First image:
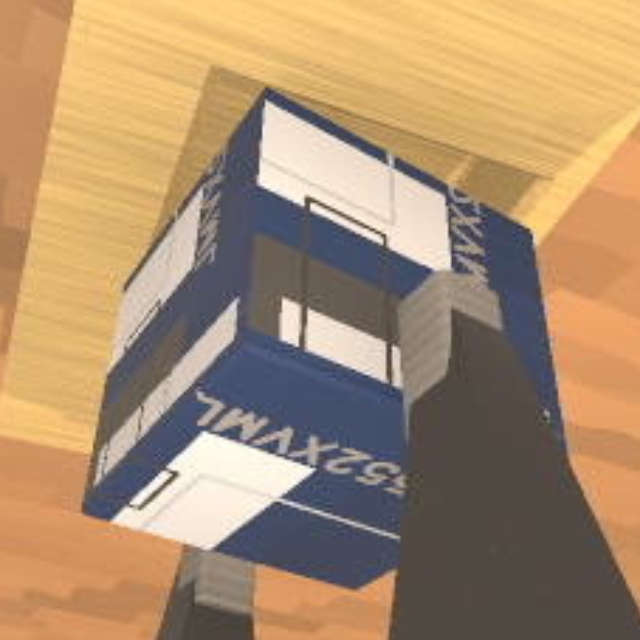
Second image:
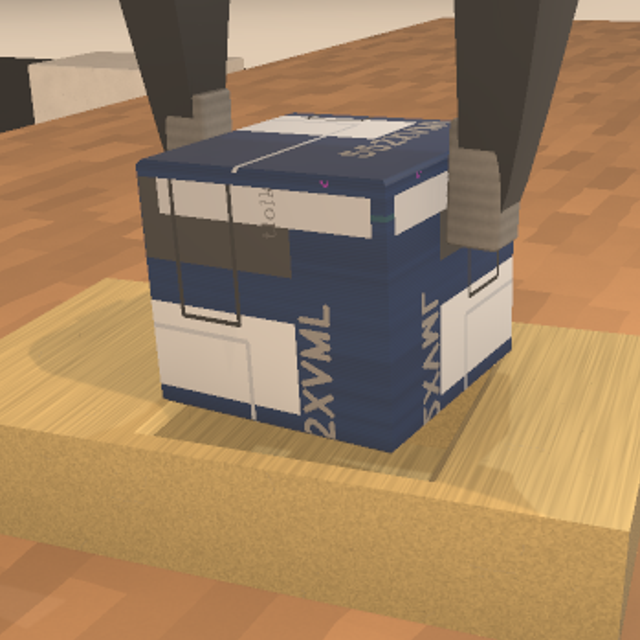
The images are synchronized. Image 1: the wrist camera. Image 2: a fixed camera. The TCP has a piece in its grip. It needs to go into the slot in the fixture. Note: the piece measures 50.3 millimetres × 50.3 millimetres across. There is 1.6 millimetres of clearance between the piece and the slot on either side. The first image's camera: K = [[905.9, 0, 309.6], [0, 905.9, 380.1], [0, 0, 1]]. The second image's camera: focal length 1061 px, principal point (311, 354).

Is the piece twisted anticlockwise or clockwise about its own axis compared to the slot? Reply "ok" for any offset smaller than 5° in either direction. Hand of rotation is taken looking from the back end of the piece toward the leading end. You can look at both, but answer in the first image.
clockwise

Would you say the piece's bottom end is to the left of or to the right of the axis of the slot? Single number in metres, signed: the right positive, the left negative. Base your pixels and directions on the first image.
-0.0007

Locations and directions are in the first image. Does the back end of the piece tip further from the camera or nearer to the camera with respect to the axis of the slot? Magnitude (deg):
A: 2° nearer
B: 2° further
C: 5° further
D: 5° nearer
B

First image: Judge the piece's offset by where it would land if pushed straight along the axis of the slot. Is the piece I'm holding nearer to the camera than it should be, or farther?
It's nearer than it should be.

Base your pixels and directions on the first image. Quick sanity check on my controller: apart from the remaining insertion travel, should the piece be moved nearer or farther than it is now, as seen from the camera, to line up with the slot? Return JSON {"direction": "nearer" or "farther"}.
{"direction": "farther"}
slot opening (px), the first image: (322, 252)
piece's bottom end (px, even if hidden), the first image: (318, 255)
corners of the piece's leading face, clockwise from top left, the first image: (268, 89), (524, 227), (354, 371), (130, 280)
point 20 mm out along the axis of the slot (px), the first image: (322, 340)
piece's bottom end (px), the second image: (342, 376)
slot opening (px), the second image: (332, 391)
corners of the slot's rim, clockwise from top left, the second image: (148, 429), (263, 329), (494, 357), (426, 474)
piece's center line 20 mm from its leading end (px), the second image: (337, 280)
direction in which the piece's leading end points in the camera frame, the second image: [0.05, 0.93, 0.37]
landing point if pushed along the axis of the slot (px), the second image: (342, 389)
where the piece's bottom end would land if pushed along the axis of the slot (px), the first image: (319, 243)
